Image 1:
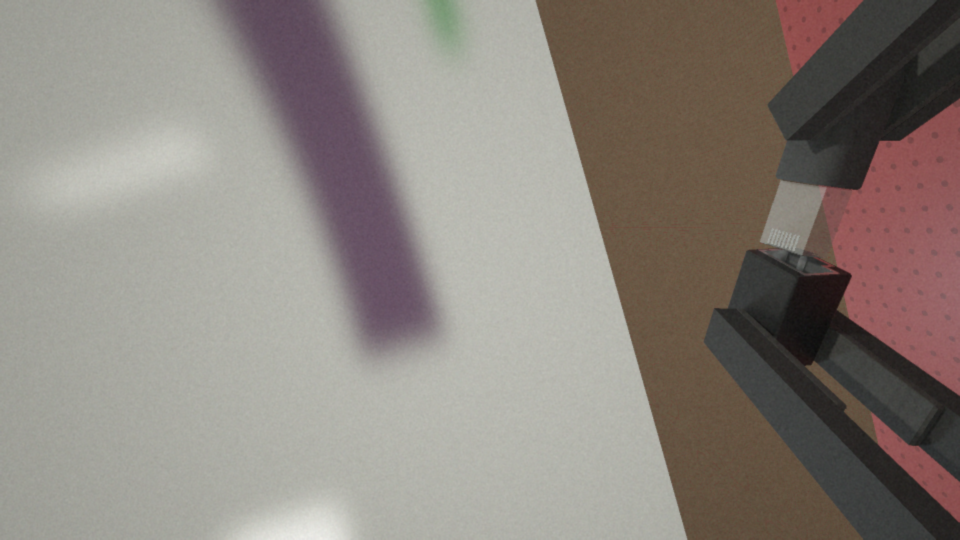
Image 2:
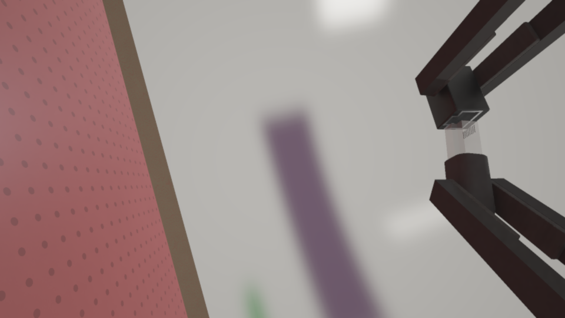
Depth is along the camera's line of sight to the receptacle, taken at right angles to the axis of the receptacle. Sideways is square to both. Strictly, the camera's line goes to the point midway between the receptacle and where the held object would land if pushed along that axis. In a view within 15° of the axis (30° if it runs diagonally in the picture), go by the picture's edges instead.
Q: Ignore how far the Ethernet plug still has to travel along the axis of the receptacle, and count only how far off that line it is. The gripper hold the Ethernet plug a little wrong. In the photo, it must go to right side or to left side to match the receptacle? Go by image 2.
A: Right side
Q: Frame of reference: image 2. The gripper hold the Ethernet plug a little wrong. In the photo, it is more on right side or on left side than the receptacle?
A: Left side
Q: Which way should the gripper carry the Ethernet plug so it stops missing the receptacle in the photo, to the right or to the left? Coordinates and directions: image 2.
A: It should carry it to the right.
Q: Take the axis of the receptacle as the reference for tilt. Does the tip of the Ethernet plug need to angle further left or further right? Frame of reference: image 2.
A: Further left
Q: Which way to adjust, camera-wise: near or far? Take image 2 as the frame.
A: Near.
